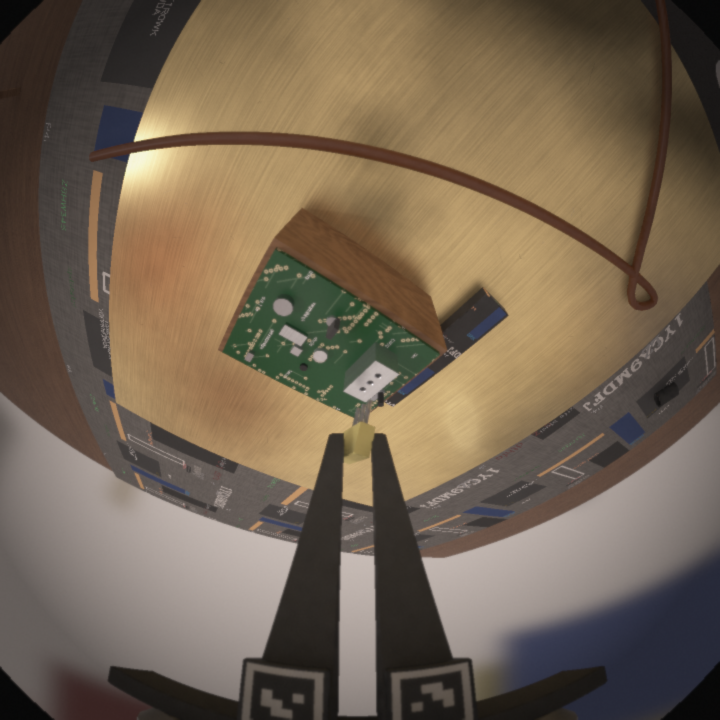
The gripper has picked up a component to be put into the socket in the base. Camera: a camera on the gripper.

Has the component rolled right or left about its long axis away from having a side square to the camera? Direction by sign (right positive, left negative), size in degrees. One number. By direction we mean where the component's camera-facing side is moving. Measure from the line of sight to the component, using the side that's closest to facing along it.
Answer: +22
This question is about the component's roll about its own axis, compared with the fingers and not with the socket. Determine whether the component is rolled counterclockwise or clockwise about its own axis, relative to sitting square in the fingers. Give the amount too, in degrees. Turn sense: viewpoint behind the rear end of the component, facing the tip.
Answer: Clockwise, 26°
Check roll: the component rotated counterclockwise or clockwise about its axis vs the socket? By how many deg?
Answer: Counterclockwise, 8°
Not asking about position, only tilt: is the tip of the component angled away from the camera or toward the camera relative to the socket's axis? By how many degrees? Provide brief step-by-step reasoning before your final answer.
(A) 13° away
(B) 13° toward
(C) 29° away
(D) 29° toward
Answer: Tip at x=364, y=404
20 mm back along its center line: x=353, y=452
If it were straight, that would be at x=362, y=448
The difference has a component of 6.1 px away from the camera
At about 1.38 px/mm, that's 6.1 / 1.38 = 4.4 mm
Its rear end leans asin(4.4 / 20) = 13° that way, so its tip points toward the camera
Answer: B
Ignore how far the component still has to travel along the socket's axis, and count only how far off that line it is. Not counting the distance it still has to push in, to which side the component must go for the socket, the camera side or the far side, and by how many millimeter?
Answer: To the camera side, 3.4 mm.
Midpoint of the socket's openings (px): x=370, y=383
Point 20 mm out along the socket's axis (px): x=369, y=423
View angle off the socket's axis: 47°
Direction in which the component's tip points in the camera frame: [0.21, -0.80, 0.57]
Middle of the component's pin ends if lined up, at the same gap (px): x=370, y=399
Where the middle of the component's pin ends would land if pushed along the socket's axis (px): x=364, y=388
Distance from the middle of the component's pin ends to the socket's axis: 4.0 mm
